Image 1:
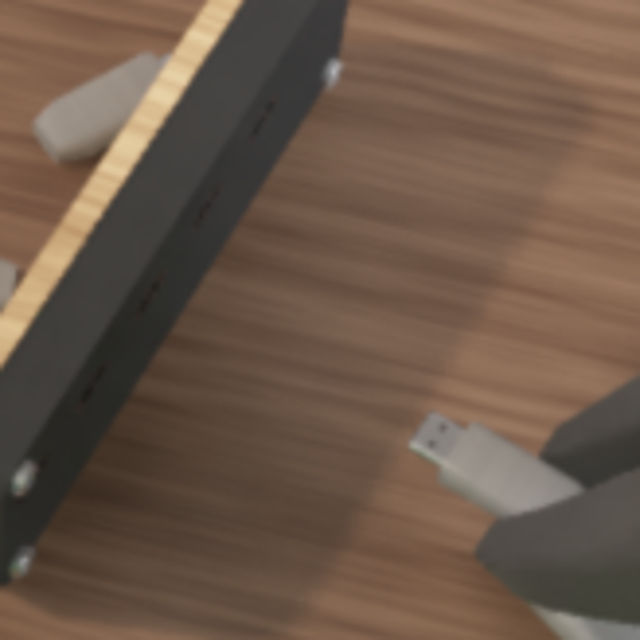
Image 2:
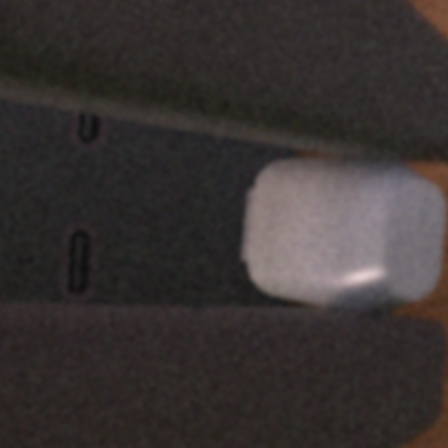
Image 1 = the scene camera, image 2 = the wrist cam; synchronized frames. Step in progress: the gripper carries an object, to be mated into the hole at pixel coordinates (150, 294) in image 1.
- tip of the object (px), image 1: (419,428)
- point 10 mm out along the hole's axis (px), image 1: (202,321)
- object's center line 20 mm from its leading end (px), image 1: (522,490)
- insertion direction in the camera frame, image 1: [-0.87, -0.44, 0.20]
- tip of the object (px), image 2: (256,225)
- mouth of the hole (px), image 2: (79,262)
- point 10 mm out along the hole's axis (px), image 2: (96,261)
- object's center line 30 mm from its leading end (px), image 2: (396,237)
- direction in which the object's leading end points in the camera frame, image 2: [-0.46, -0.05, 0.88]
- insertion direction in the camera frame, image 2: [-0.45, 0.01, 0.89]
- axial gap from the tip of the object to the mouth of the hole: 49.6 mm
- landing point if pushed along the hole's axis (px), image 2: (127,238)
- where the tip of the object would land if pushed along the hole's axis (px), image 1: (159,296)
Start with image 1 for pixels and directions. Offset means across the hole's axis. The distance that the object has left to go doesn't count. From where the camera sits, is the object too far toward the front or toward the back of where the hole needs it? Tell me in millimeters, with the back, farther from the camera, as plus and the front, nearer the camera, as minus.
+7.1 mm
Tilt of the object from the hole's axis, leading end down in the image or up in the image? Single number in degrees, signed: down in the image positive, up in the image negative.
-4
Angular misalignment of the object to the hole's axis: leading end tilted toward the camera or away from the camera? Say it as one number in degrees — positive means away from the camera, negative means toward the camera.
1
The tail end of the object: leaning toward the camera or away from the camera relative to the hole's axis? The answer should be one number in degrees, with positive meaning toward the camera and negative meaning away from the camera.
1
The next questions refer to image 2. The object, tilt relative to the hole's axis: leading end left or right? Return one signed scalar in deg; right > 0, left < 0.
-1
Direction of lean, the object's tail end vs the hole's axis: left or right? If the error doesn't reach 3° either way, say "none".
none
